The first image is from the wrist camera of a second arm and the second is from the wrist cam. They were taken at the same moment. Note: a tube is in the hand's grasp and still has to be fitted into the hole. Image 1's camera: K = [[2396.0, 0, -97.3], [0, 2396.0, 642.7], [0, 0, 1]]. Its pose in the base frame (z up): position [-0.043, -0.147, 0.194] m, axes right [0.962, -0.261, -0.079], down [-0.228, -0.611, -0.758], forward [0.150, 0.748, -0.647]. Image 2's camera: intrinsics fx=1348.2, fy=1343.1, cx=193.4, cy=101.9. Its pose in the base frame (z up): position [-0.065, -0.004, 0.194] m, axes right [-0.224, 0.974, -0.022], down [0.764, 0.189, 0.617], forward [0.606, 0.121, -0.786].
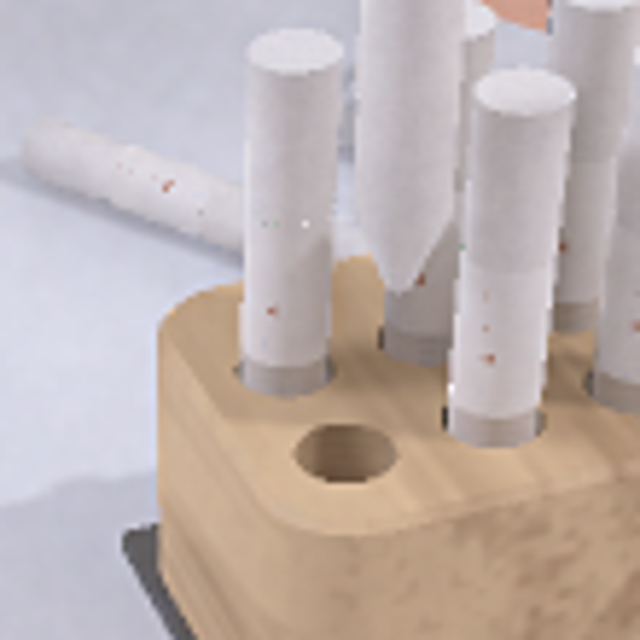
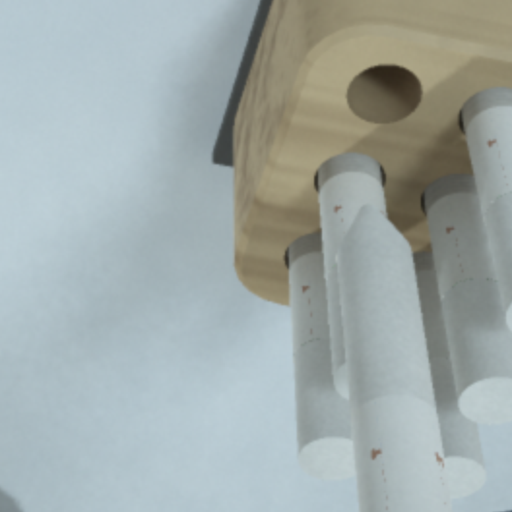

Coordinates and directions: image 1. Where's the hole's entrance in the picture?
(345, 453)
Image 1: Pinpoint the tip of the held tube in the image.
(398, 286)
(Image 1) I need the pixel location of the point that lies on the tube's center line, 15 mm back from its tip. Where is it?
(405, 154)
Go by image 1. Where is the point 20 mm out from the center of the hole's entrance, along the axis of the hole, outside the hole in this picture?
(353, 295)
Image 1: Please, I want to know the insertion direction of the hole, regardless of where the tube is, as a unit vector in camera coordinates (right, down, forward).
[0.08, 0.76, 0.65]
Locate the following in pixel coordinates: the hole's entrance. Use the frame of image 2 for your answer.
(384, 94)
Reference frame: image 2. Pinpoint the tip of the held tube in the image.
(368, 210)
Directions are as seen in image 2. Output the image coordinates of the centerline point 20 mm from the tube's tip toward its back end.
(382, 320)
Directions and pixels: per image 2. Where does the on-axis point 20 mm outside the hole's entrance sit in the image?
(397, 186)
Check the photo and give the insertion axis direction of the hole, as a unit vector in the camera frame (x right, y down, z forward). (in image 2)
[0.02, -0.62, 0.79]
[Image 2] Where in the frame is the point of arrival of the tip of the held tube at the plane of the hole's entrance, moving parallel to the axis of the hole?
(356, 108)
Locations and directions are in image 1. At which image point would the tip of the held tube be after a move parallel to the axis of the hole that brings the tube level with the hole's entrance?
(387, 462)
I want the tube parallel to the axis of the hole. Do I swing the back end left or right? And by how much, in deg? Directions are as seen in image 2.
0°
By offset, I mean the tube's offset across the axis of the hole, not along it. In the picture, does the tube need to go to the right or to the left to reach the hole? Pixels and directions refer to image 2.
It needs to go to the right.
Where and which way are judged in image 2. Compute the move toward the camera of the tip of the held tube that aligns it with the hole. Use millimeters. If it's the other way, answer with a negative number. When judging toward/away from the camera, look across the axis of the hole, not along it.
1.9
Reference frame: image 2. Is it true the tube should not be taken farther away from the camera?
Yes
